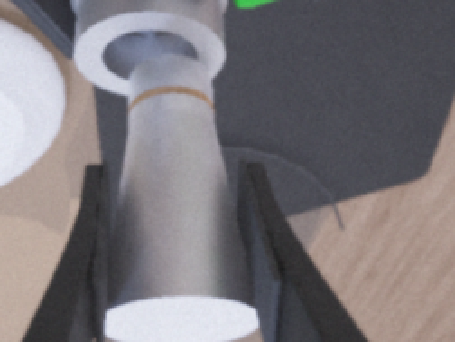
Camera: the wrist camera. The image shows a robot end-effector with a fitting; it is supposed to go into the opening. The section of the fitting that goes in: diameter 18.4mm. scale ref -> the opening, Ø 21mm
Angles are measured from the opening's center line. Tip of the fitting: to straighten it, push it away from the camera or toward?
Toward
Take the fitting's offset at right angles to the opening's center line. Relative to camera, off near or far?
Far
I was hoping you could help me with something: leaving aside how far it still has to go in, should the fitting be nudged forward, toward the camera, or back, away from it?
forward
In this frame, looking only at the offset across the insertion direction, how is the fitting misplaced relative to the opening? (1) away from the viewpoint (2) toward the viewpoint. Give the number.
1
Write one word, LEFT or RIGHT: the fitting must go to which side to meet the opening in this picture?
LEFT
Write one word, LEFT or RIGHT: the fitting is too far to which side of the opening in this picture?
RIGHT
